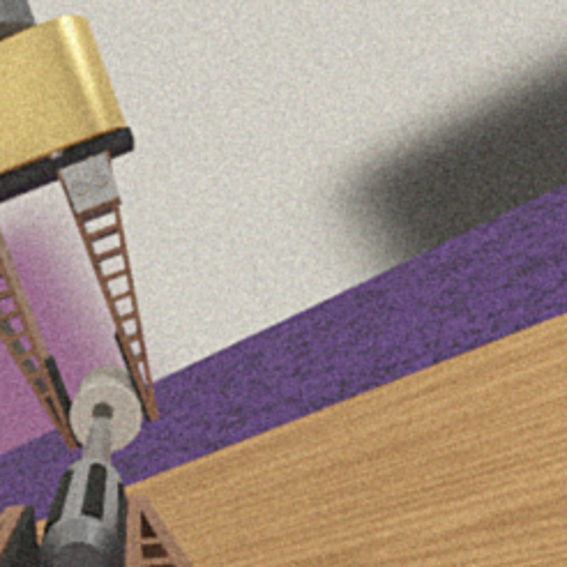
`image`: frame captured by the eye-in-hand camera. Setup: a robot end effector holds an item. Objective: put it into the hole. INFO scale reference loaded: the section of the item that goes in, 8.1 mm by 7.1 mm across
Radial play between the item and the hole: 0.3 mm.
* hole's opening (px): (102, 412)
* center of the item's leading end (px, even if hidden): (101, 427)
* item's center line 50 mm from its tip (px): (96, 461)
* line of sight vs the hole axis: 12°
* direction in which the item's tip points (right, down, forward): [0.02, -0.11, 0.99]
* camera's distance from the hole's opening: 26.7 cm
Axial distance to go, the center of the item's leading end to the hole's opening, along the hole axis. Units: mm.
Hard to tell from nearly end-on: probably 8 to 36 mm. A look from the side would help.
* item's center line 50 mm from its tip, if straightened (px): (94, 467)
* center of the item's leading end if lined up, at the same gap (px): (100, 422)
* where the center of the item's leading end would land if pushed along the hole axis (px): (103, 416)
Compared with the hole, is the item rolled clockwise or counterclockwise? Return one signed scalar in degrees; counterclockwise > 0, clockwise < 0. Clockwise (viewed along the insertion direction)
-14
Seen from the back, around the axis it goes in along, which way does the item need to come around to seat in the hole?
Counterclockwise
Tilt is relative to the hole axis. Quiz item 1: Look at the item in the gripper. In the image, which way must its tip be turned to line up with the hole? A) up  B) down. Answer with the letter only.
A
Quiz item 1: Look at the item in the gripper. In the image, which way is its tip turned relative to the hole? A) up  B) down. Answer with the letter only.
B
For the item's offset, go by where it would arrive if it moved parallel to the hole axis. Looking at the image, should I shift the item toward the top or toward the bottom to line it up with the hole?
Shift it toward the top of the image.
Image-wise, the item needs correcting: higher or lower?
Higher
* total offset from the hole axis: 1.7 mm
